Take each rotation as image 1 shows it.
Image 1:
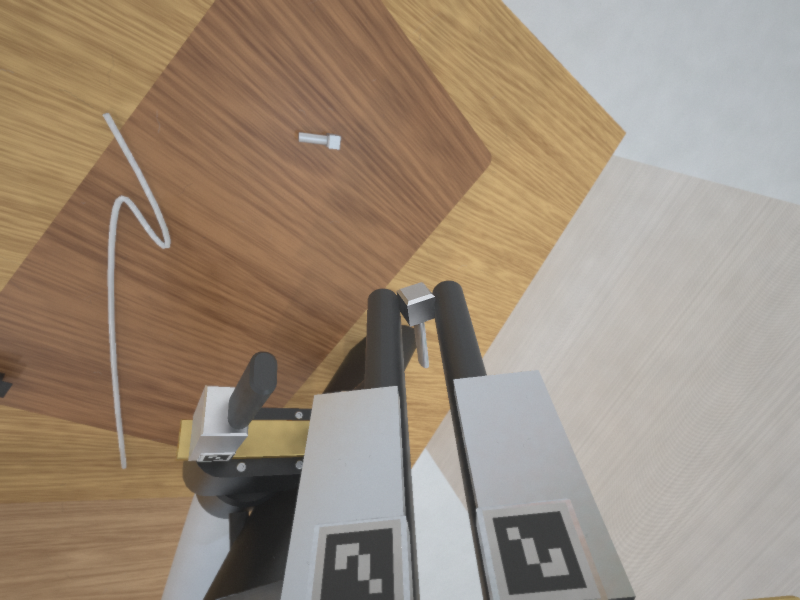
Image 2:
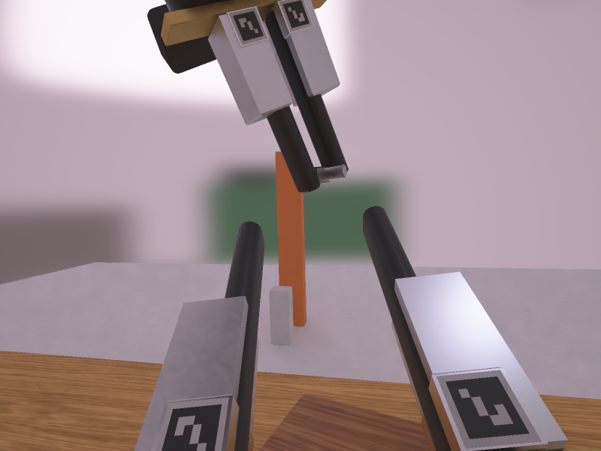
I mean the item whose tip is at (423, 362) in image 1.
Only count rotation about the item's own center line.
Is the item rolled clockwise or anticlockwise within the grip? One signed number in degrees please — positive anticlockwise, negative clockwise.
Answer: 19
